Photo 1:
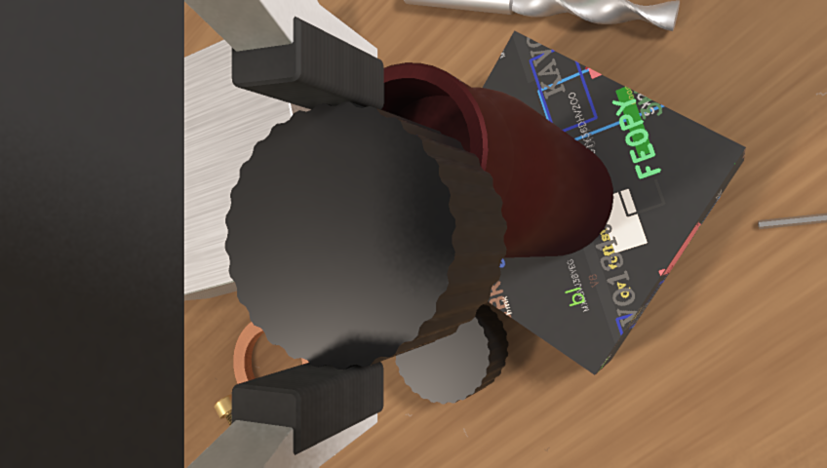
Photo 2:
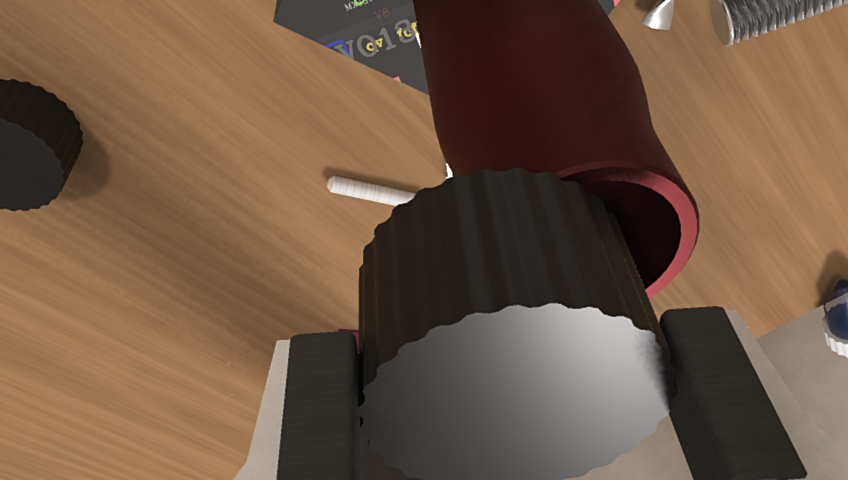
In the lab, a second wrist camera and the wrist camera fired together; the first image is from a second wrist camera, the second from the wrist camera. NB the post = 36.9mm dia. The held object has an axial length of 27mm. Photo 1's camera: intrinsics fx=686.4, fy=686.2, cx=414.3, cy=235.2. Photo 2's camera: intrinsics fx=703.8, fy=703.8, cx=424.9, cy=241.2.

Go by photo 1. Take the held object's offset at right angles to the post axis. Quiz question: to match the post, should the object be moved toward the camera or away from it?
Away from it
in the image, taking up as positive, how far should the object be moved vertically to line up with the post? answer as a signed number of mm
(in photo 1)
+17 mm
